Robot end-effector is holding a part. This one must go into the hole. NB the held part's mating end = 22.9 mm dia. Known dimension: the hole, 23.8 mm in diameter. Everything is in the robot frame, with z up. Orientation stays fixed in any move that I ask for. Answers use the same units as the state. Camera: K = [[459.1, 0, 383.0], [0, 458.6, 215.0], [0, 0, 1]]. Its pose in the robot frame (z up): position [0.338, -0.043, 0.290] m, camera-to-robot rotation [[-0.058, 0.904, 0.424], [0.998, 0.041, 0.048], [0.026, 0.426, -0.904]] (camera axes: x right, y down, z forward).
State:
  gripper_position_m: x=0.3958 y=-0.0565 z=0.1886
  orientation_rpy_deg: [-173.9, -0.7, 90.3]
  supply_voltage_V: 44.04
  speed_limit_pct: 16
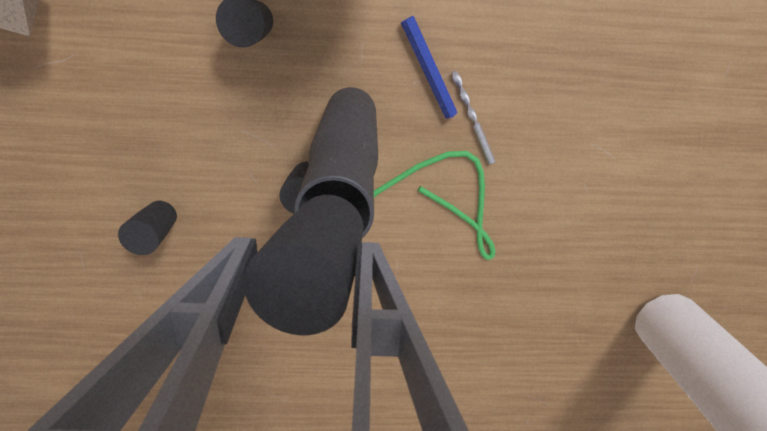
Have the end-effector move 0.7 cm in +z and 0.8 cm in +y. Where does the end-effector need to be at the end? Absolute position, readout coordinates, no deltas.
x=0.3958 y=-0.0485 z=0.1956
